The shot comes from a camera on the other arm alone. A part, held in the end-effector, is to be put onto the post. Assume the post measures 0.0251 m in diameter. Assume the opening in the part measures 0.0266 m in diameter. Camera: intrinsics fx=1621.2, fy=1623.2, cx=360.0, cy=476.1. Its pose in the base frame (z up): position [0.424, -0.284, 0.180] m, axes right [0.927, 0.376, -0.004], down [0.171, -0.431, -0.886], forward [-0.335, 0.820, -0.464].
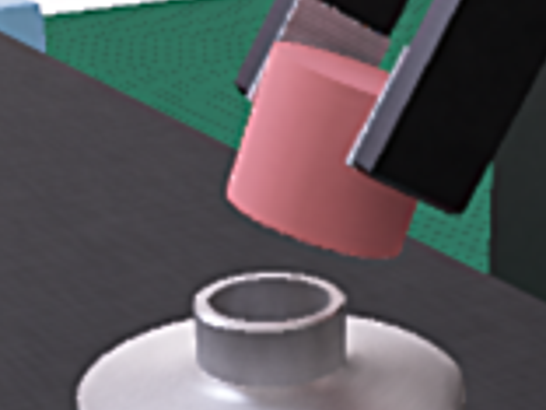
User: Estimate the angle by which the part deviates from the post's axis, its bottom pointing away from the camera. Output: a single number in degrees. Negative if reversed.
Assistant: -5
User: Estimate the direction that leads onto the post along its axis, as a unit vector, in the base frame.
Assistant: [0.00, 0.00, -1.00]
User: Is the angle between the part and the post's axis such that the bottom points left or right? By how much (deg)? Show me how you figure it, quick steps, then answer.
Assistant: Bottom at [313, 222]
20 mm back along its center line: [353, 106]
If it were straight, that would be at [311, 102]
The difference has a component of 41.9 px right
At about 6.26 px/mm, that's 41.9 / 6.26 = 6.7 mm
Its back end leans asin(6.7 / 20) = 20° that way, so its bottom points left
So: left, 20 degrees
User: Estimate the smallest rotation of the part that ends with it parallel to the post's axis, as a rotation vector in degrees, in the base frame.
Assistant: [12, -16, 0]
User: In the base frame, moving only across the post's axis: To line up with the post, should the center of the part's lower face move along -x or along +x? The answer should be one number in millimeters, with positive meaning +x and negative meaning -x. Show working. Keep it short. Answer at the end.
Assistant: Move right ≈ -7.6 mm, along [0.91, 0.42, 0.00]
Move farther from the camera ≈ -4.7 mm, along [-0.42, 0.91, 0.00]
x: -7.6 × 0.91 + -4.7 × -0.42 = -4.9 mm
So: -4.9
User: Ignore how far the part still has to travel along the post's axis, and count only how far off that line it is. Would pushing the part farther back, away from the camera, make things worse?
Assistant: Yes
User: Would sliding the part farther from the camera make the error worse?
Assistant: Yes
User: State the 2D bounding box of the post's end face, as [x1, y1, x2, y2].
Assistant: [196, 273, 342, 327]
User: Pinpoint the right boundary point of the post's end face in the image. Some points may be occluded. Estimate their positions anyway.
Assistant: [342, 297]
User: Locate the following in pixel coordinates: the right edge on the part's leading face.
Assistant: [399, 250]
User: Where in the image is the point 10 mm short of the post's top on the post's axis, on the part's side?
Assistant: [267, 241]
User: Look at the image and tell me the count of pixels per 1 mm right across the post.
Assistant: 6.1
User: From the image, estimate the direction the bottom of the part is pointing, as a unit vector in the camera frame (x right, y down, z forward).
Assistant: [-0.33, 0.88, 0.35]
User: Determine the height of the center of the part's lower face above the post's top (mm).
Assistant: 11.4 mm
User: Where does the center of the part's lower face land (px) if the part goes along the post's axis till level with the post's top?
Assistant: [315, 288]
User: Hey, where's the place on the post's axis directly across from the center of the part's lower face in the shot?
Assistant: [267, 233]
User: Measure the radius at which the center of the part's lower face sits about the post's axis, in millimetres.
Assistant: 9.0 mm
